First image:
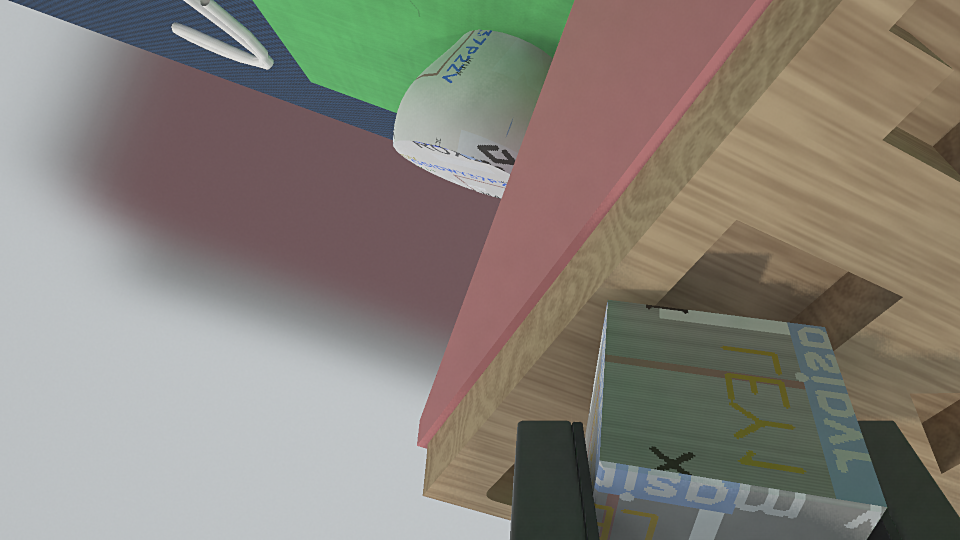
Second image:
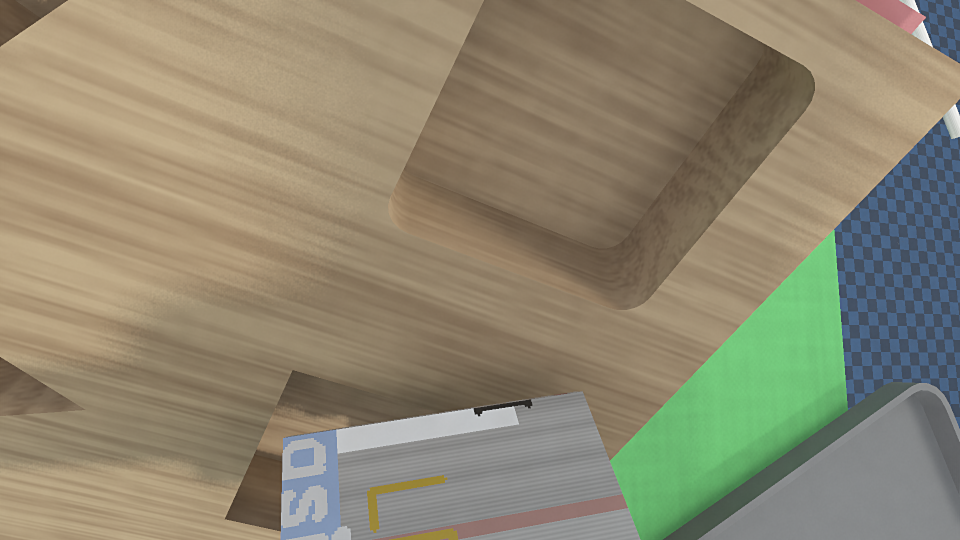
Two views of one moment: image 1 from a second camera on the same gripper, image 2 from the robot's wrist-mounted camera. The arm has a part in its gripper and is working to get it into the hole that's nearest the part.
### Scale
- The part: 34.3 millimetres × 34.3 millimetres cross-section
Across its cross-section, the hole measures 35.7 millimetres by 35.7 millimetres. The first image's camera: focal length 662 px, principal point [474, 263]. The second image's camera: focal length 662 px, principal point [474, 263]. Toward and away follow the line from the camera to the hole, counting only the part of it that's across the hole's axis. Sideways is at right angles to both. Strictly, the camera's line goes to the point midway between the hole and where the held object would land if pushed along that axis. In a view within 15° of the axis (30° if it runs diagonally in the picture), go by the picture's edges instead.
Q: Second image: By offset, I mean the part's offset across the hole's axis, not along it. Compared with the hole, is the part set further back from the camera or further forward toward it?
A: Further forward
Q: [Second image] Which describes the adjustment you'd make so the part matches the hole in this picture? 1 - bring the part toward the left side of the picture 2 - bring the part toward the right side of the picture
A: 1
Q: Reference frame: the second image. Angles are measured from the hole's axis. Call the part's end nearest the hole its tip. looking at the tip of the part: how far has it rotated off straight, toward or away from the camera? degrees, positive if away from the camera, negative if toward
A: -4°
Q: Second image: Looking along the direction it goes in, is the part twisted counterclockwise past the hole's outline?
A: Yes.
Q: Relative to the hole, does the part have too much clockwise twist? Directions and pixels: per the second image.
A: No.
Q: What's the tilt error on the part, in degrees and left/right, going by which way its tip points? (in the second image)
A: 10° left
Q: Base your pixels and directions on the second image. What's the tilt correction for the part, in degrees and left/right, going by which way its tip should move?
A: 10° right
